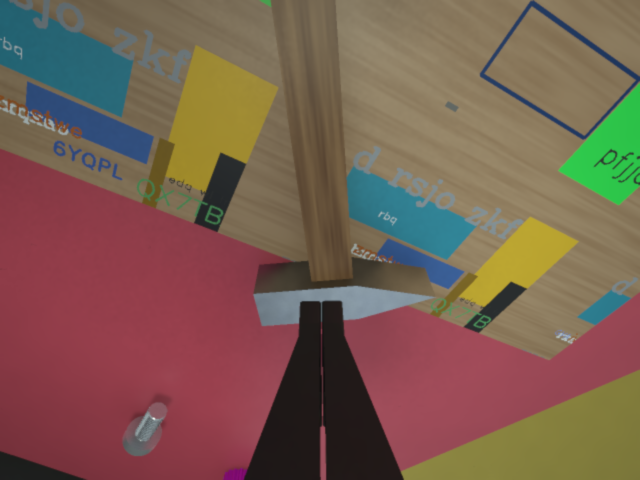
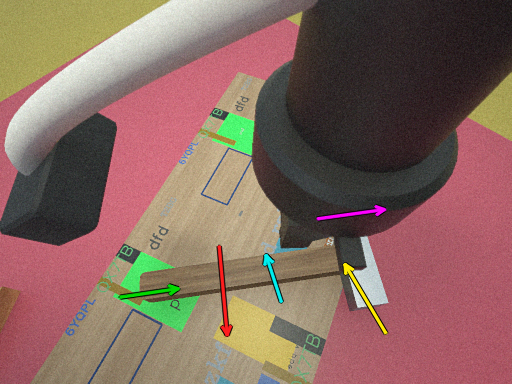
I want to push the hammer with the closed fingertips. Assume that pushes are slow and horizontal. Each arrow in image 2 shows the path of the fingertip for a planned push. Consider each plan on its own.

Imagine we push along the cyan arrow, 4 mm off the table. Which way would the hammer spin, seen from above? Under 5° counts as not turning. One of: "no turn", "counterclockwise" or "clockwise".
clockwise

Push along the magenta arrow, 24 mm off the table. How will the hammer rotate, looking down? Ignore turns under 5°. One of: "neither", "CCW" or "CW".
CW

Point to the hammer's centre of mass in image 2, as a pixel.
(342, 261)

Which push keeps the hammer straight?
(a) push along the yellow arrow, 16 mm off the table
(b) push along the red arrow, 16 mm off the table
(a)
